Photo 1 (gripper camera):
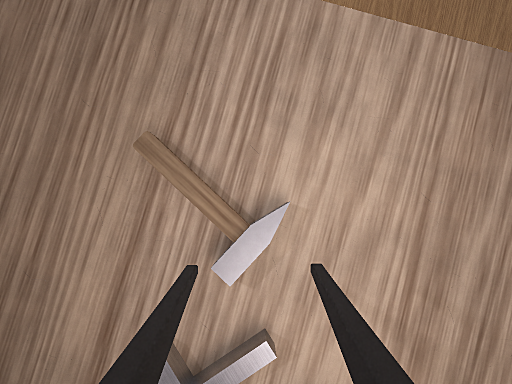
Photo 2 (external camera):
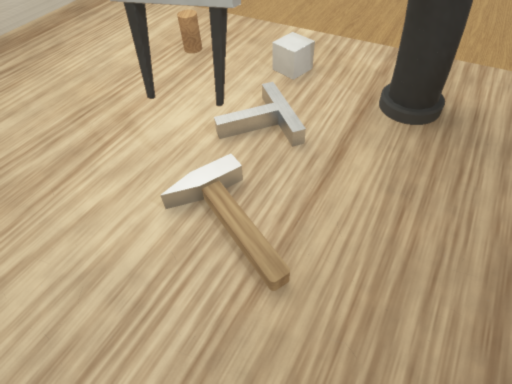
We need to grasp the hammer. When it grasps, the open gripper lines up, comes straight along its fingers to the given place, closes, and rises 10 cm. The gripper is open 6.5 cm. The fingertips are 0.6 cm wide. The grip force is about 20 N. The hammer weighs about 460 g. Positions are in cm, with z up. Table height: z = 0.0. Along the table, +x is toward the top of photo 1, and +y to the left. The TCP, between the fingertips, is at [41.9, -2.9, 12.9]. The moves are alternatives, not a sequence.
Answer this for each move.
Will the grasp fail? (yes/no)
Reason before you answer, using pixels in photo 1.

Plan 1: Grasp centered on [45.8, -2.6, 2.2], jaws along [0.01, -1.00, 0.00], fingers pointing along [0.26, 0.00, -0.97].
Open fingertips: [219, 203] and [283, 203]
Their height above the table: 2.2 cm
Way in: a finger hits the hammer at [287, 206].
Answer: yes

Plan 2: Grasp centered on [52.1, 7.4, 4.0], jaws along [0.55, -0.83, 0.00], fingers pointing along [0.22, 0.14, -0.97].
Open fingertips: [117, 155] and [175, 118]
Their height above the table: 4.0 cm
Way in: clear.
Between the pads: nothing. They close 2.0 cm short of it.
Answer: yes
